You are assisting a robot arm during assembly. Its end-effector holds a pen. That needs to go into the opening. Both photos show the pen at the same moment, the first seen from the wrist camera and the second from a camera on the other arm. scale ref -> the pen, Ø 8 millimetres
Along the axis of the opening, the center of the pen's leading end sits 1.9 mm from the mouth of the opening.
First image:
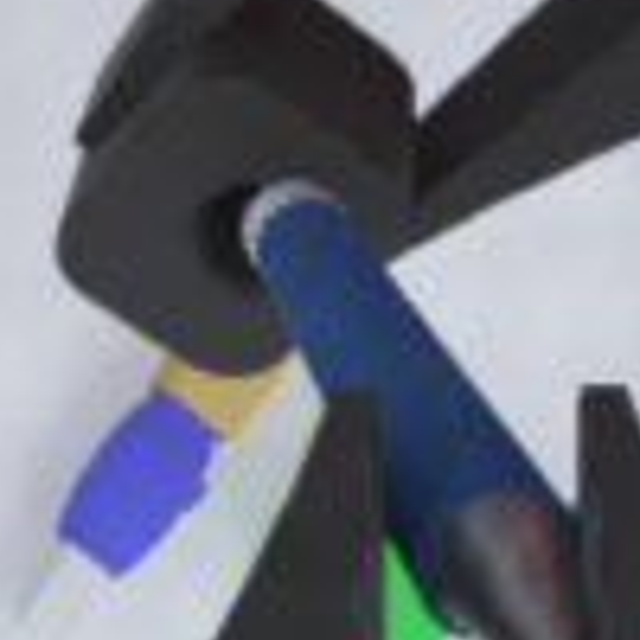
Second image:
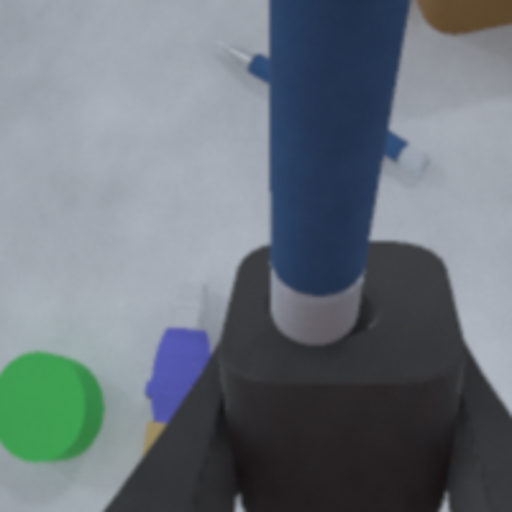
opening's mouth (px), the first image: [253, 241]
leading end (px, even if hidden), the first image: [292, 226]
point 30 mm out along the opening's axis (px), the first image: [215, 482]
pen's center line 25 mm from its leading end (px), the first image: [339, 303]
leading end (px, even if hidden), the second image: [314, 313]
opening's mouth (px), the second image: [323, 304]
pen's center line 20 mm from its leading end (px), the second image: [325, 163]
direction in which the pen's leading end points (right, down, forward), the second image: [-0.09, 0.42, 0.90]
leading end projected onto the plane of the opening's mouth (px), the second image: [314, 329]
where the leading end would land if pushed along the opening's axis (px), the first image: [293, 213]

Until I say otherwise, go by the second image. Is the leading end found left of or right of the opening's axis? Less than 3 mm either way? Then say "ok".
ok

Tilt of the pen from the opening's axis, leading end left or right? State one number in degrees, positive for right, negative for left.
-3

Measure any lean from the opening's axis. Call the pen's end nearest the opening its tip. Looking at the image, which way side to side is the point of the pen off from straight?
Left

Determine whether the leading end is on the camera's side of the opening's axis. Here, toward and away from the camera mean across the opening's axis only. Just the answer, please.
yes

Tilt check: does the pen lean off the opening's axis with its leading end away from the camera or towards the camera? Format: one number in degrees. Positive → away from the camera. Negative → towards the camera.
+24

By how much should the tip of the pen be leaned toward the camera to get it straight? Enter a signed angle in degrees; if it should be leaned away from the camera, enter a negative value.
24°

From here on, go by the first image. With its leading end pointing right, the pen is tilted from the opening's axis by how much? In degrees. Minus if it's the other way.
-9

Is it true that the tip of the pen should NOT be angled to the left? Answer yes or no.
yes
